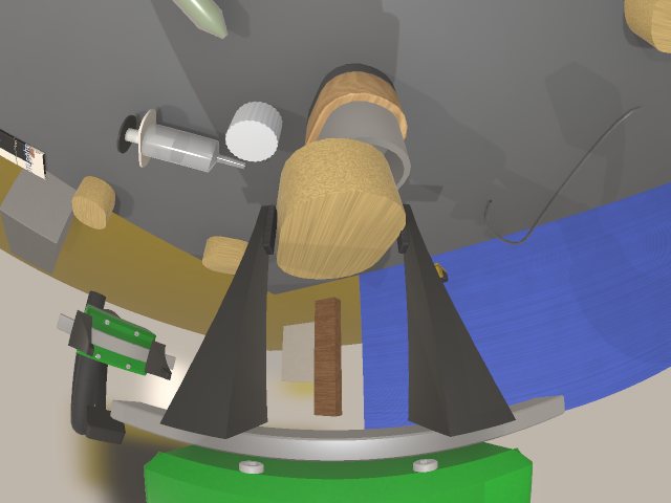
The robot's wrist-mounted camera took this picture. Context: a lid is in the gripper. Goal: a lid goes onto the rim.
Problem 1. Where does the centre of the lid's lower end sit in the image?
(329, 194)
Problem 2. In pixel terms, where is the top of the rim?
(357, 184)
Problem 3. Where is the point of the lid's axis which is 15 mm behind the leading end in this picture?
(334, 228)
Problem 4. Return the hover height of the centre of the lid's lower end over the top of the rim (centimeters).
0.82 cm
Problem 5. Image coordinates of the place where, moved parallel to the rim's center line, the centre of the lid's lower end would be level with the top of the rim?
(329, 178)
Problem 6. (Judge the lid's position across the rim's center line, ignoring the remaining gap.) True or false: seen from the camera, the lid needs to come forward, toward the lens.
False
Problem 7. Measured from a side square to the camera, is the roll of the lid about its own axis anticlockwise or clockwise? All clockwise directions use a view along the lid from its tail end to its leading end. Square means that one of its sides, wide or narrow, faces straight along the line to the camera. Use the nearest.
clockwise
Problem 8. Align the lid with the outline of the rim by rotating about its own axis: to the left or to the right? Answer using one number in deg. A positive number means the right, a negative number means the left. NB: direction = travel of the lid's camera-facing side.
8
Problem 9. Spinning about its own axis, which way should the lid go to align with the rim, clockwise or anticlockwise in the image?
It should go clockwise.
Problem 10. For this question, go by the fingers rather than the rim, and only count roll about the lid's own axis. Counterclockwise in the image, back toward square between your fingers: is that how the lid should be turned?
Yes
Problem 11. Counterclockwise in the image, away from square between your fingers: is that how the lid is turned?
No
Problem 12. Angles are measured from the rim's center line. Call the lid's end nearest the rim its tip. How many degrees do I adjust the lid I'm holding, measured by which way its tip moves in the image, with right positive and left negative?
6°
